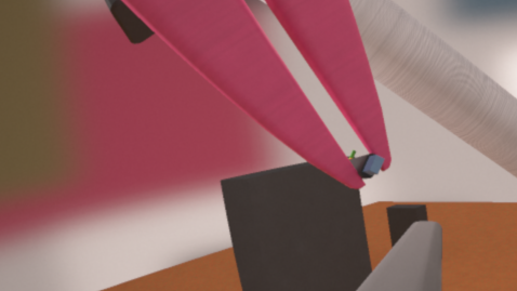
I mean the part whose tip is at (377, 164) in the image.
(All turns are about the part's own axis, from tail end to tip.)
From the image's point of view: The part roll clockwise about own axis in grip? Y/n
No
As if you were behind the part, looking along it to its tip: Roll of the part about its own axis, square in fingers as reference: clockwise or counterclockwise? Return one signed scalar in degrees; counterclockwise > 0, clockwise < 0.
-30
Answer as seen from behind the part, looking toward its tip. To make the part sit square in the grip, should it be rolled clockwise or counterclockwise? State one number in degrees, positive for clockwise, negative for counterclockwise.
-30
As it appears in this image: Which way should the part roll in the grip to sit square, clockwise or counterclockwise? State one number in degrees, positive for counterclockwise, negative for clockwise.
-30
